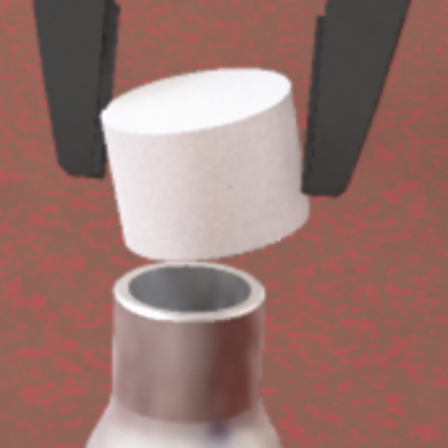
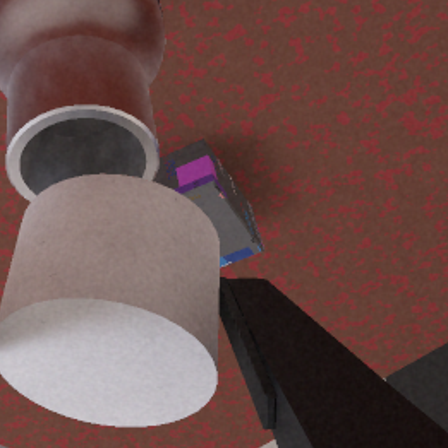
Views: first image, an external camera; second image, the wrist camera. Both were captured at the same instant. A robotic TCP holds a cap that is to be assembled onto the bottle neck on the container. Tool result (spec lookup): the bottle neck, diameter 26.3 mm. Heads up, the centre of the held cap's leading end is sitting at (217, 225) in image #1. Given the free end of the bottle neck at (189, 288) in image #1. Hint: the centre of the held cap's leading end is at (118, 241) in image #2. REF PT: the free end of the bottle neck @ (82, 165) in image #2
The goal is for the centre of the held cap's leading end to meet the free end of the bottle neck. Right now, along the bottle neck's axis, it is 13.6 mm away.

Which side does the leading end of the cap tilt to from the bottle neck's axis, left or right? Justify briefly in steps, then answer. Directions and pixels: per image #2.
Leading end at (118, 241)
20 mm back along its center line: (103, 352)
If it were straight, that would be at (131, 352)
The difference has a component of 27.3 px left
At about 7.1 px/mm, that's 27.3 / 7.1 = 3.8 mm
Its back end leans asin(3.8 / 20) = 11° that way, so its leading end points right
=> Right
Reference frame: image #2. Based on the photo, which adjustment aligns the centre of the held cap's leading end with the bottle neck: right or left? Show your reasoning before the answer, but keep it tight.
Leading end at (118, 241), bottle neck at (82, 165)
Gap along the axis ≈ 13.6 mm
Pushed straight on, it lands at (112, 180)
Its miss has a component of 27.9 px right
Scale that way ≈ 5.85 px/mm
Offset = 27.9 / 5.85 = 4.8 mm
=> Left
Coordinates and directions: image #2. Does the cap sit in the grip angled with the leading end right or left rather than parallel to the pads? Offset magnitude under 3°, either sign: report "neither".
Right
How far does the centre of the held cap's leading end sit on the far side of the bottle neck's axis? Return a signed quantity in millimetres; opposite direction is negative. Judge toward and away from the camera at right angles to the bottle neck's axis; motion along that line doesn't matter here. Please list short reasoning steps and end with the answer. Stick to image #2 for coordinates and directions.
Image #2: leading end at (118, 241), bottle neck at (82, 165)
Image #1: leading end at (217, 225), bottle neck at (189, 288)
Let g be the gap along the axis, d the offset away from image #2's camera, and s the offset to the right in image #2
s ≈ 4.8 mm
In image #2 it looks 12.5 mm out along the axis: 0.71 g + 0.71 d - 0.02 s = 12.5
In image #1 it looks 10.8 mm out along the axis: 0.92 g - 0.38 d - 0.03 s = 10.8
Solving: g = 13.6 mm, d = 4.1 mm
=> 4.1
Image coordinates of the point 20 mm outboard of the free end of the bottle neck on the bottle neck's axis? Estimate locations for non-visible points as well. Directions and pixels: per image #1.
(192, 179)
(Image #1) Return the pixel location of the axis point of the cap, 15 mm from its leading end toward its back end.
(202, 142)
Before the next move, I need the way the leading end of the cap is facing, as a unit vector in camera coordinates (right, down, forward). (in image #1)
[0.16, 0.89, 0.42]
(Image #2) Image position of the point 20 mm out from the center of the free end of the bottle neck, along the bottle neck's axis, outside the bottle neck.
(89, 259)
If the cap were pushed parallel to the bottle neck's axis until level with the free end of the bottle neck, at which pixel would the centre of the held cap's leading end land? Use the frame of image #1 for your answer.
(215, 299)
